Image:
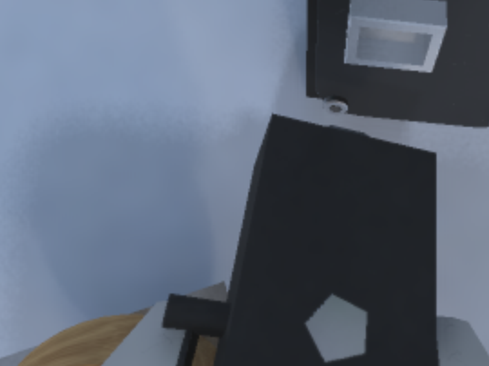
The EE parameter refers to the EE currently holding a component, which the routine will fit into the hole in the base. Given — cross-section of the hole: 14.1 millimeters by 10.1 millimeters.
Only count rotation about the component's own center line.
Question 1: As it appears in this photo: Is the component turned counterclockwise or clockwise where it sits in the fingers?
Clockwise
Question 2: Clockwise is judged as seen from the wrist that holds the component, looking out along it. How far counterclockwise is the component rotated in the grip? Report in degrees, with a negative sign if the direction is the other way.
-13
